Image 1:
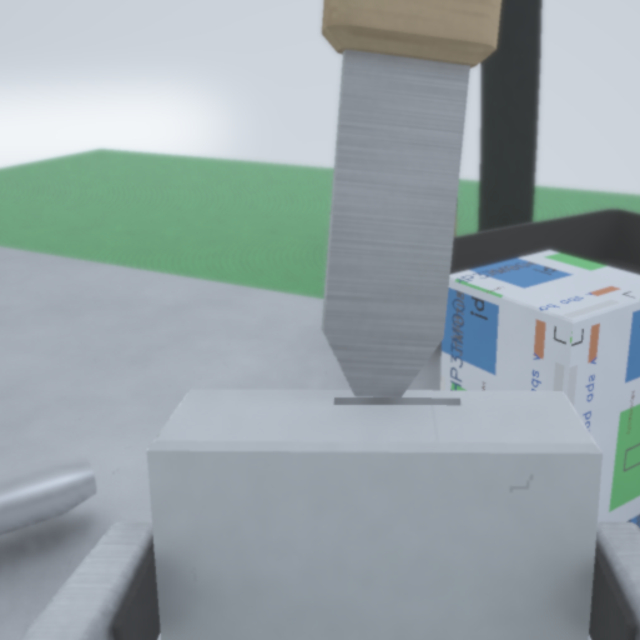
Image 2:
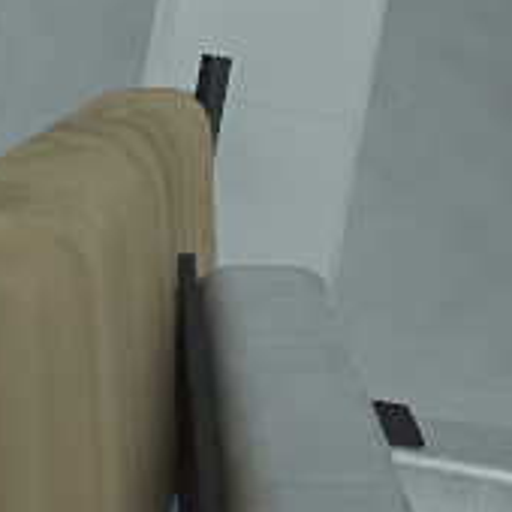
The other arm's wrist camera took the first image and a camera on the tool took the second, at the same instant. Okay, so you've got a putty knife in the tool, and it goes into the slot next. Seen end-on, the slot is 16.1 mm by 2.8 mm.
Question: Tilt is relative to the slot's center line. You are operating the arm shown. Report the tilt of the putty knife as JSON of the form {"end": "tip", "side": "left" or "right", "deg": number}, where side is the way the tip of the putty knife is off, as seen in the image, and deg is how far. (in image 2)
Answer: {"end": "tip", "side": "right", "deg": 6}

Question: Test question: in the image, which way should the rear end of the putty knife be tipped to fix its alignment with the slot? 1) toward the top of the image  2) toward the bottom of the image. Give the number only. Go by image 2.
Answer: 2

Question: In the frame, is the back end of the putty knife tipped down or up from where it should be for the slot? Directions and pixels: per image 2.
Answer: up

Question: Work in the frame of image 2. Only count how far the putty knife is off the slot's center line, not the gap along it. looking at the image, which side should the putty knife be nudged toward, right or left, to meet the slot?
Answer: right

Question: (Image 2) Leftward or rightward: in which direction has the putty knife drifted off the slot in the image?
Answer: Leftward

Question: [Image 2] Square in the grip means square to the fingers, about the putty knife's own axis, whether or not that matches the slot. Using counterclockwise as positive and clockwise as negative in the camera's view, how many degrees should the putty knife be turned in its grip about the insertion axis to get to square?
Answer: -4°

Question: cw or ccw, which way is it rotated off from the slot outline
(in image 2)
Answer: ccw

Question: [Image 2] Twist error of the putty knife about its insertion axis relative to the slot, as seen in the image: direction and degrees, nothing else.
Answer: counterclockwise 13°

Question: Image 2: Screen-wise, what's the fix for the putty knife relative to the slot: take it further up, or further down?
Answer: Take it further up on the screen.
